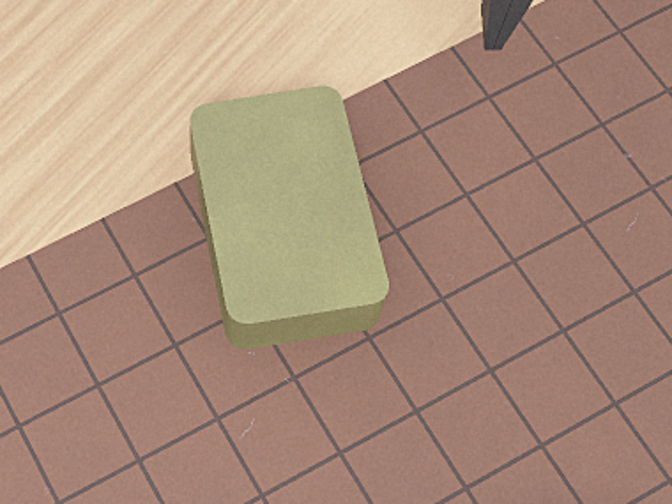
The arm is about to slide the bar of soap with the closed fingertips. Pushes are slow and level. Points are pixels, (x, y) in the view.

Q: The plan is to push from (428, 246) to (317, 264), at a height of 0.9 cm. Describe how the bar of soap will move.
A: It slides, and turns clockwise by about 20° (seen from above).
